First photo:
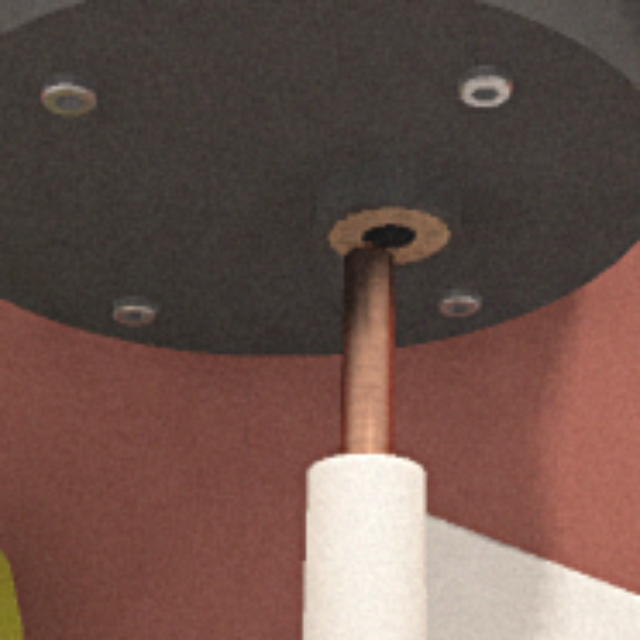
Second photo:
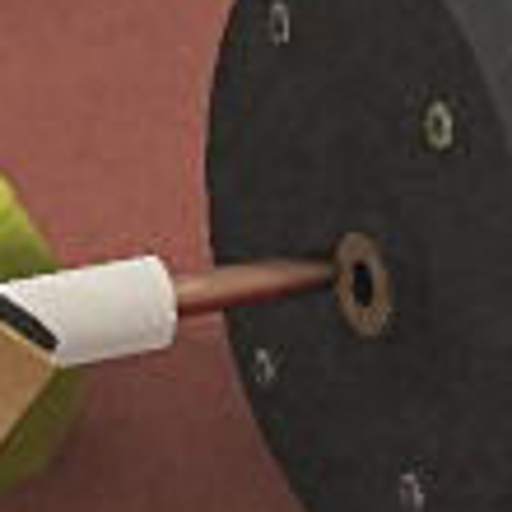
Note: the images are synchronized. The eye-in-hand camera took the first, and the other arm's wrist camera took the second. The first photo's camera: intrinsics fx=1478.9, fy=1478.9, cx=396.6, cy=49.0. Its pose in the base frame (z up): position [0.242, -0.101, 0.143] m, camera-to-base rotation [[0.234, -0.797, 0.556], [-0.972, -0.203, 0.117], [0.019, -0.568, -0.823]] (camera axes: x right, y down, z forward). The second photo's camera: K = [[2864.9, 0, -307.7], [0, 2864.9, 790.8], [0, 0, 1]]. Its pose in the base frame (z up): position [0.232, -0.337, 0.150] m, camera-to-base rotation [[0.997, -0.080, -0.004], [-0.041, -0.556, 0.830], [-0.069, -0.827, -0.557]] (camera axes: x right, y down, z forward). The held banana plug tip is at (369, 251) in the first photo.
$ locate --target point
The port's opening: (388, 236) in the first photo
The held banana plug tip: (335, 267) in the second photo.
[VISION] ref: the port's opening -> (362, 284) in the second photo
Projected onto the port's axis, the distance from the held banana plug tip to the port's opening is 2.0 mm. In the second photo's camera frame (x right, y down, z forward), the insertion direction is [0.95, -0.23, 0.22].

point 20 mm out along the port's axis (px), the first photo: (398, 478)
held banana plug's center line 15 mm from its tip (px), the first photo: (366, 433)
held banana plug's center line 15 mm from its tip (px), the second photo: (187, 295)
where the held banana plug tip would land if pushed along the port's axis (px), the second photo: (354, 263)
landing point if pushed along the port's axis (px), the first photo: (368, 228)
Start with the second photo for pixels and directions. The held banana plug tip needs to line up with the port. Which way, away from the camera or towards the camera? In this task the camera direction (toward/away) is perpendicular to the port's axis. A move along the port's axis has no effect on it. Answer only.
towards
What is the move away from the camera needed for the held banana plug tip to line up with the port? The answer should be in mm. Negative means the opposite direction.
-1
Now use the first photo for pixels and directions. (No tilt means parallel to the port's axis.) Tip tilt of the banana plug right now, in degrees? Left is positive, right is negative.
-2°
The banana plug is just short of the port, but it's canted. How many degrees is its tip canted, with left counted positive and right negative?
-2°
